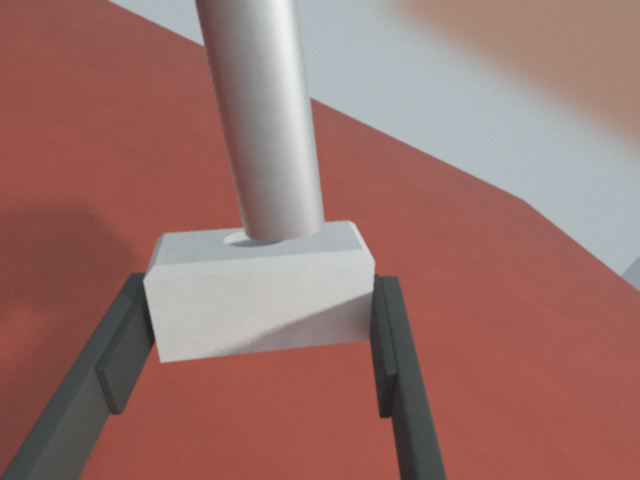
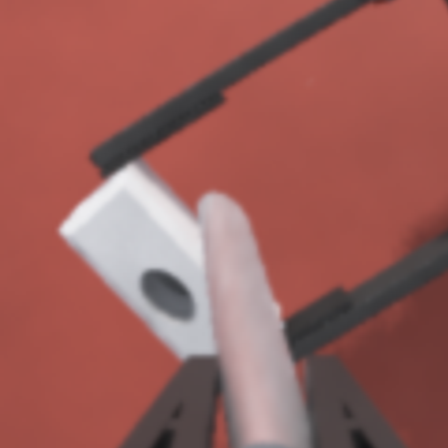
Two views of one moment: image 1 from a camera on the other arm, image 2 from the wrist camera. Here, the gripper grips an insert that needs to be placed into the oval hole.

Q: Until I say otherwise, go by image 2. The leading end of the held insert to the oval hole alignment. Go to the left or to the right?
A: left
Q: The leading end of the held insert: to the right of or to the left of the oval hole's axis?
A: right
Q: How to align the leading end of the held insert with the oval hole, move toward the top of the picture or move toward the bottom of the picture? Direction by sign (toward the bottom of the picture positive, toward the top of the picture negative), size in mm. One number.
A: 20
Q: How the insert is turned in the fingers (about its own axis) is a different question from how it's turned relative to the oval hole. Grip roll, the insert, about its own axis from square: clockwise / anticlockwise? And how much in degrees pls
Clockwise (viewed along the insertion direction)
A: 31 degrees anticlockwise
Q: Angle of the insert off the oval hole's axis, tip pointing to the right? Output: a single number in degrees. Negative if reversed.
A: -5
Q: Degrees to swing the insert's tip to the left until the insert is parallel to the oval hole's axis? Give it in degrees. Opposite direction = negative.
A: -5
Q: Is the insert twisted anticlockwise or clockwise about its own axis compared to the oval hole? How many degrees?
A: 10 degrees clockwise
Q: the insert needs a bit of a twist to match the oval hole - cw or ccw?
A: ccw
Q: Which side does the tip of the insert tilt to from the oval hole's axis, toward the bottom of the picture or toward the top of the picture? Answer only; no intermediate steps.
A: up
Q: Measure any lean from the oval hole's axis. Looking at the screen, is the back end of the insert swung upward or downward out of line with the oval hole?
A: downward
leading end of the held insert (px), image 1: (284, 228)
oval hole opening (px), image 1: (255, 238)
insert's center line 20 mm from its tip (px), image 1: (268, 129)
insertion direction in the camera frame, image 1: [0.00, 0.89, 0.46]
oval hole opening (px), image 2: (168, 297)
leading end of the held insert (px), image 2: (225, 226)
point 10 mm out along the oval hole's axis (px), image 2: (164, 310)
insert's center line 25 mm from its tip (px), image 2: (234, 266)
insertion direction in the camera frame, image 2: [-0.02, -0.30, 0.95]
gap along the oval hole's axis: 13 mm
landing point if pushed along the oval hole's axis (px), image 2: (226, 213)
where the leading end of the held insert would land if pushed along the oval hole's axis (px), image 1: (286, 285)
